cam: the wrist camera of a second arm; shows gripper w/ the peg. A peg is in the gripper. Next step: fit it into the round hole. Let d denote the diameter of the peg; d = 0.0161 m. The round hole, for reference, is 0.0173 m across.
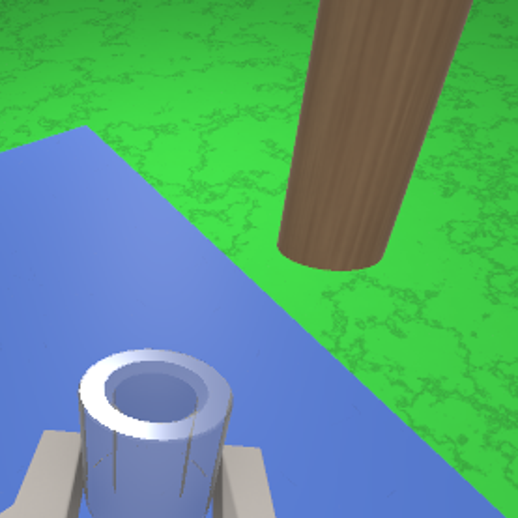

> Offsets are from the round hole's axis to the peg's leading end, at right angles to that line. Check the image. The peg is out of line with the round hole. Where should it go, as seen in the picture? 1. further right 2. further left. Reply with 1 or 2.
2

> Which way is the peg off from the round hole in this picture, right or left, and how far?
Right, 25.0 mm

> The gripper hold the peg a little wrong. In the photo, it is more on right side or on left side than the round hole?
Right side

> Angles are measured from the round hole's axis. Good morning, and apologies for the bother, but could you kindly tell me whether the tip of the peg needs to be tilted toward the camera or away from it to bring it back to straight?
Toward

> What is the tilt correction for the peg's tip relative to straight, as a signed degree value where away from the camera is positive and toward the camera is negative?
-4°

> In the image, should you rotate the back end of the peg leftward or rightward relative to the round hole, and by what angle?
Rightward, 4°
